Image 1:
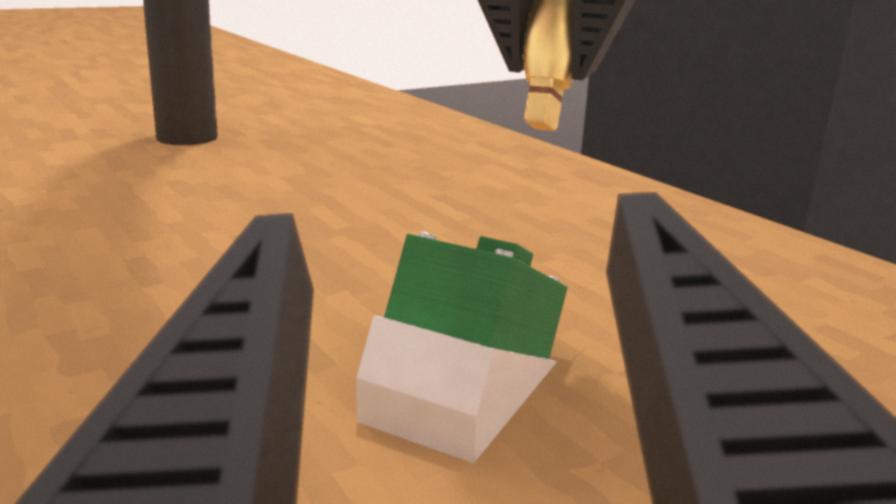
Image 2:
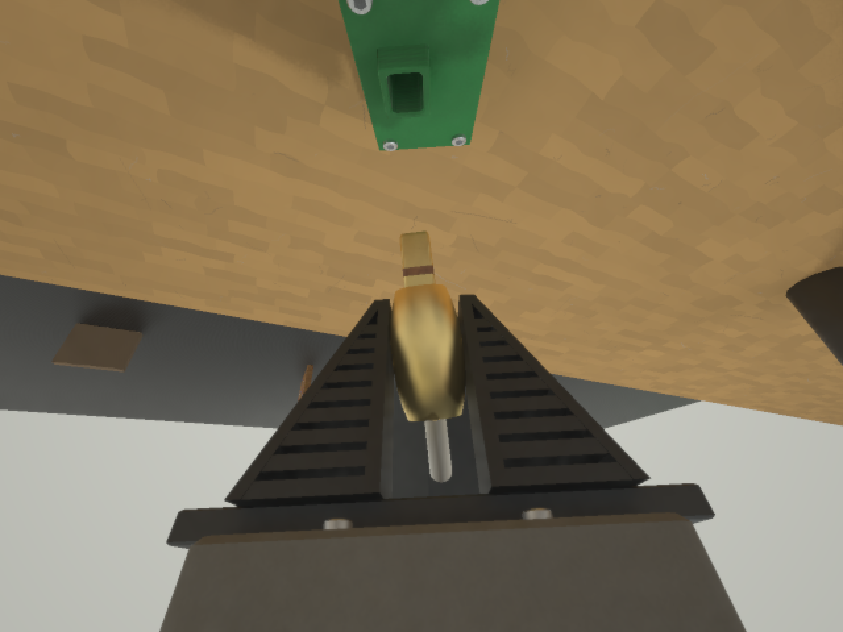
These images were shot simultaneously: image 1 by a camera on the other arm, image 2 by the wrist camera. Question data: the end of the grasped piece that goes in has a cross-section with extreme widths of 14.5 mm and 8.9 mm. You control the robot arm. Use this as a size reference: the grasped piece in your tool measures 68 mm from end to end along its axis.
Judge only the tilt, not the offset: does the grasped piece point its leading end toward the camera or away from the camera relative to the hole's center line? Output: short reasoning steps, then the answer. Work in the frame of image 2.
Leading end at (414, 240)
50 mm back along its center line: (433, 404)
If it were straight, that would be at (424, 403)
The difference has a component of 3.2 px toward the camera
At about 0.71 px/mm, that's 3.2 / 0.71 = 4.5 mm
Its back end leans asin(4.5 / 50) = 5° that way, so its leading end points away from the camera
Answer: away
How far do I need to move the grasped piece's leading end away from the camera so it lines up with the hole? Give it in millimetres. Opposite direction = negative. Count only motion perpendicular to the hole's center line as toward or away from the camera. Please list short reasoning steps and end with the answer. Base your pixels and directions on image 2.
Image 2: leading end at (414, 240), hole at (406, 96)
Image 1: leading end at (540, 126), hole at (507, 244)
Let g be the gap along the axis, d the offset away from image 2's camera, and s the offset to the right in image 2
s ≈ 0.1 mm
In image 2 it looks 37.3 mm out along the axis: 0.78 g + 0.62 d = 37.3
In image 1 it looks 45.9 mm out along the axis: 0.99 g - 0.09 d - 0.04 s = 45.9
Solving: g = 46.5 mm, d = 1.6 mm
Answer: -1.6
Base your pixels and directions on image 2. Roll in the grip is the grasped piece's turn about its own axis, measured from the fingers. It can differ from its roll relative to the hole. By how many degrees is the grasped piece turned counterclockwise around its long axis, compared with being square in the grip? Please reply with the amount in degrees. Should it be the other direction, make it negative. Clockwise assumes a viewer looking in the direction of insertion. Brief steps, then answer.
Across its leading end, its midline runs from (402, 242) to (427, 239)
Square in the fingers, that would run from (402, 242) to (427, 239)
So it's rolled about 0°
Answer: 0
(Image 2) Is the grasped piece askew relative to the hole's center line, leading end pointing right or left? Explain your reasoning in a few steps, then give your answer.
Leading end at (414, 240)
50 mm back along its center line: (433, 404)
If it were straight, that would be at (424, 403)
The difference has a component of 9.1 px right
At about 3.38 px/mm, that's 9.1 / 3.38 = 2.7 mm
Its back end leans asin(2.7 / 50) = 3° that way, so its leading end points left
Answer: left
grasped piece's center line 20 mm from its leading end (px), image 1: (549, 73)
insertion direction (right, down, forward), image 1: [-0.26, 0.96, -0.07]
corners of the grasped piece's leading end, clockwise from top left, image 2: (400, 233), (427, 230), (427, 247), (403, 249)
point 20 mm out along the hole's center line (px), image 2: (409, 156)
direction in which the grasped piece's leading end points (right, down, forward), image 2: [-0.11, -0.98, 0.15]
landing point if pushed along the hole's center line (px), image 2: (406, 100)
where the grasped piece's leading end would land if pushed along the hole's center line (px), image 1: (508, 245)
